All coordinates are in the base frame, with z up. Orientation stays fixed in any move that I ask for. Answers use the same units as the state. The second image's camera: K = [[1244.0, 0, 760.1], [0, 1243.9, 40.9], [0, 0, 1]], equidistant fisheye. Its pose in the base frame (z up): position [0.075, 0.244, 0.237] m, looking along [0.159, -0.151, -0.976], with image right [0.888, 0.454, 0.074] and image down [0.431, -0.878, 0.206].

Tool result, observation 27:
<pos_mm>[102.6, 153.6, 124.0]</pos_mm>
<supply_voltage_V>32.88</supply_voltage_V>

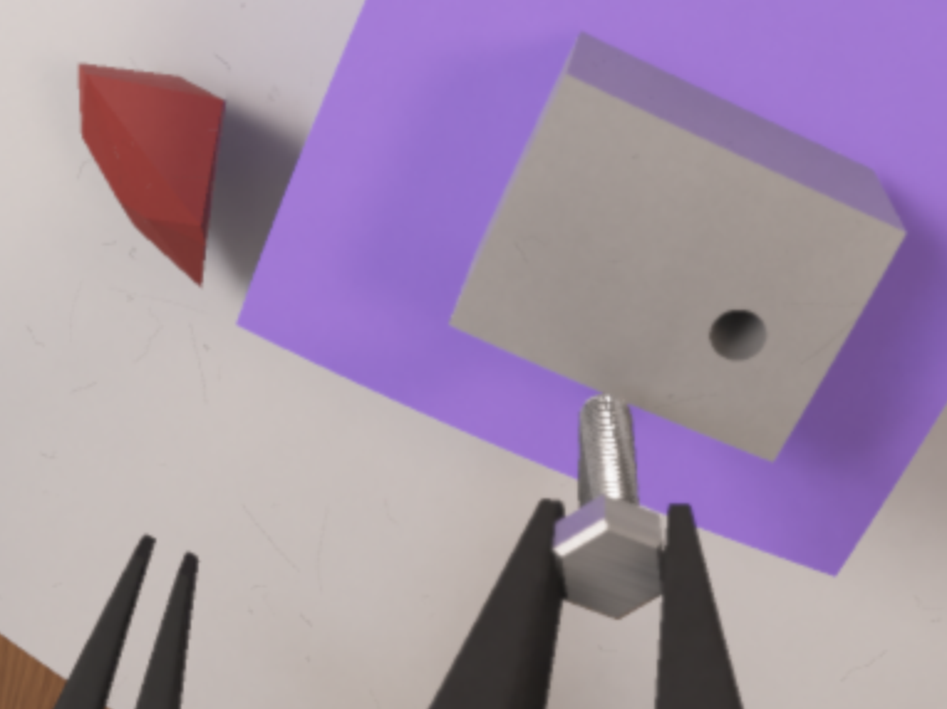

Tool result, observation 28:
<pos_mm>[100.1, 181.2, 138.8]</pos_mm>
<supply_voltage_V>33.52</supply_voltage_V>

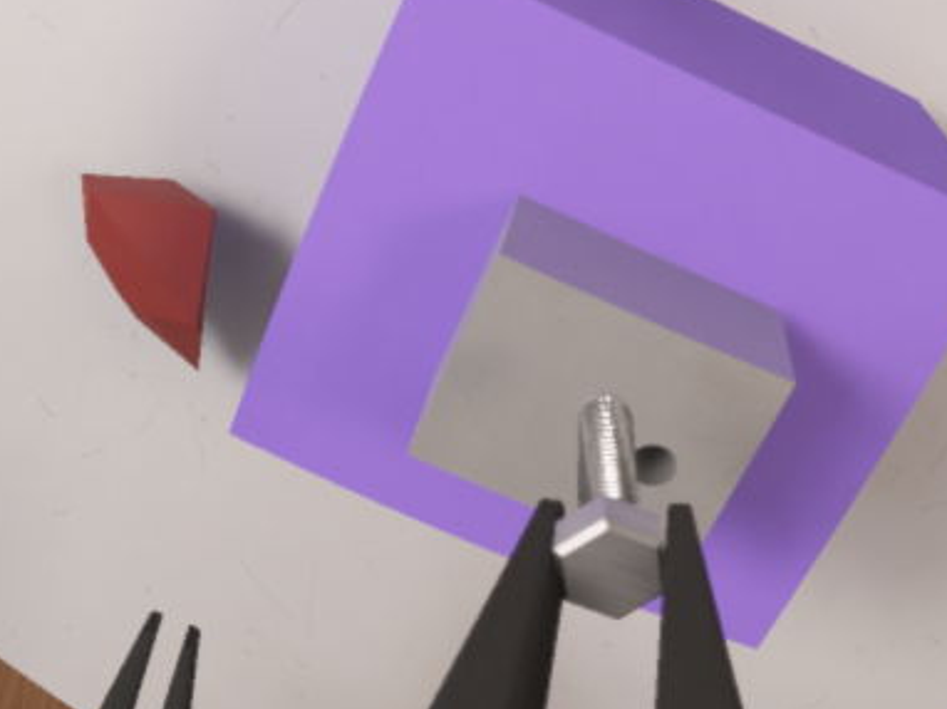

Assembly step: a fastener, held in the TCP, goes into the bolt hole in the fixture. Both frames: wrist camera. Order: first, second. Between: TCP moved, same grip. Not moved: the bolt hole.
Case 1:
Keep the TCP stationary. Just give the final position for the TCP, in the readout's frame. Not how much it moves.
[100.1, 181.2, 138.8]
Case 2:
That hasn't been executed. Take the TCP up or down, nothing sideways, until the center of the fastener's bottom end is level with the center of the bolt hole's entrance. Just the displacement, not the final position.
[0.0, 0.0, -19.0]
